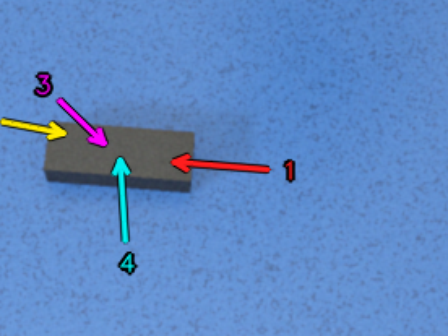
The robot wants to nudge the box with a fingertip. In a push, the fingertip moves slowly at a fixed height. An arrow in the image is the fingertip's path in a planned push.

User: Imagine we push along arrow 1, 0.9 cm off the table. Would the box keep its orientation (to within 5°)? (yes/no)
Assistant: yes
